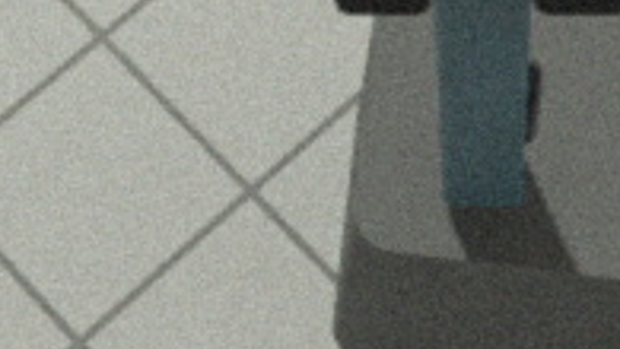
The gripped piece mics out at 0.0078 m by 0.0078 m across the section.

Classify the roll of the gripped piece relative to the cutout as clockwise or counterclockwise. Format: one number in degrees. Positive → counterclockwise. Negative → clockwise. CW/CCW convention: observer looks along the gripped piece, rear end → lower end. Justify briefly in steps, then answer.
Across its lower end, its midline runs from [442, 168] to [522, 168]
Matched to the cutout, that would run from [442, 165] to [522, 172]
So it's rolled about 5° counterclockwise
Answer: 5
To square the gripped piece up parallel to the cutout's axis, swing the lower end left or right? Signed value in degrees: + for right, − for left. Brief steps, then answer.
Lower end at [482, 168]
30 mm back along its center line: [482, 52]
If it were straight, that would be at [520, 60]
The difference has a component of 38.4 px left
At about 11.59 px/mm, that's 38.4 / 11.59 = 3.3 mm
Its rear end leans asin(3.3 / 30) = 6° that way, so its lower end points right
Answer: -6
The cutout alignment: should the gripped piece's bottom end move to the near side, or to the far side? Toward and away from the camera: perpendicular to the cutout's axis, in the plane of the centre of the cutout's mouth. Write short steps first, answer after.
Lower end at [482, 168], cutout at [497, 98]
Gap along the axis ≈ 2.3 mm
Pushed straight in, it lands at [479, 175]
Its miss has a component of 78.7 px to the near side
Scale that way ≈ 9.41 px/mm
Offset = 78.7 / 9.41 = 8.4 mm
Answer: Far side
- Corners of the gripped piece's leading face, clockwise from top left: [442, 131], [521, 131], [522, 206], [442, 206]
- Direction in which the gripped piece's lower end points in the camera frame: [0.03, 0.44, 0.90]
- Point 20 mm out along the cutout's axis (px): [521, 25]
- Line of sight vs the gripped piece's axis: 19 degrees
